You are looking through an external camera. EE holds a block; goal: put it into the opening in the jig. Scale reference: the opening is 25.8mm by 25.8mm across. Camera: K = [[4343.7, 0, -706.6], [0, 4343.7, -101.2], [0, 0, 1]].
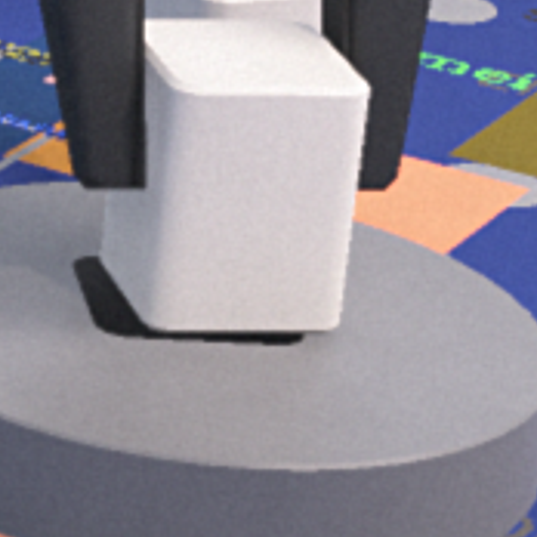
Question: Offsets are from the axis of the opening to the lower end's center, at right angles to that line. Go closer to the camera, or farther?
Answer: Closer.

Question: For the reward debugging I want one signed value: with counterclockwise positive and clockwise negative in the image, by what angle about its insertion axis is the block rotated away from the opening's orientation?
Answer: 7.0°

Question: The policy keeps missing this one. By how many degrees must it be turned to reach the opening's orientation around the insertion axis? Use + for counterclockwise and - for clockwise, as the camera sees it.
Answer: -7.0°

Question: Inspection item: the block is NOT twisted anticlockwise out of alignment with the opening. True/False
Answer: False

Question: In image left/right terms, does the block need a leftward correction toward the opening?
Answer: Yes

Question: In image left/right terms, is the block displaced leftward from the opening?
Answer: No

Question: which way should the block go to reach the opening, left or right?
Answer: left
